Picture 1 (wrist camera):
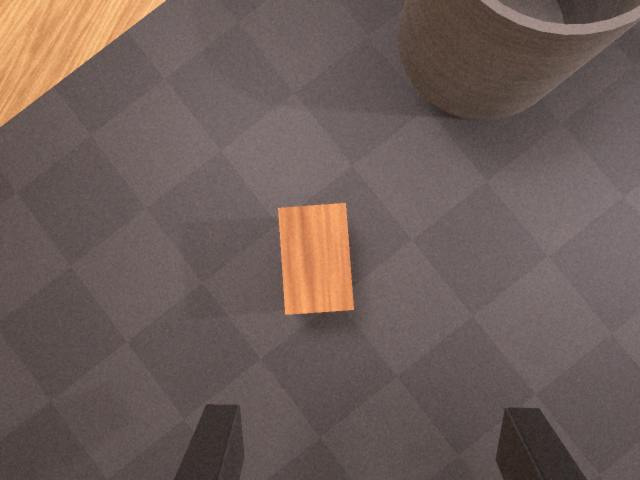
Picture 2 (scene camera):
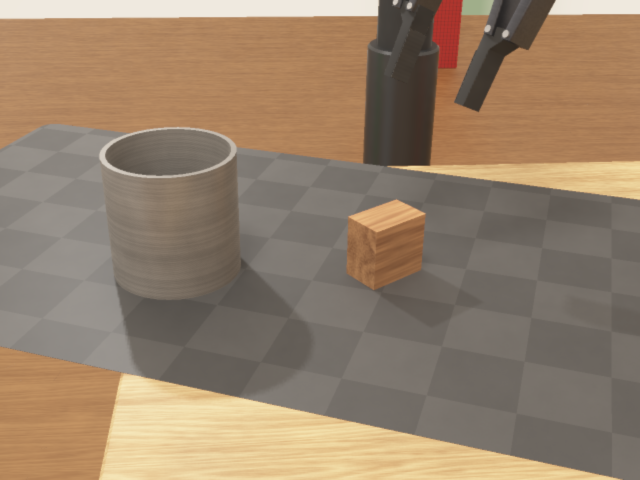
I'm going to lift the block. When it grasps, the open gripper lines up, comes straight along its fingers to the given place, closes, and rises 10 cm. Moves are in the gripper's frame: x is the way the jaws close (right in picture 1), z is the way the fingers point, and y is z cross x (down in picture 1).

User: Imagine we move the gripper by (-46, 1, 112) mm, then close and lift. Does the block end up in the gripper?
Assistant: No

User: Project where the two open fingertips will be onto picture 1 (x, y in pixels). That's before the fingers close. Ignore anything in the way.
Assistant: (188, 252) and (319, 253)
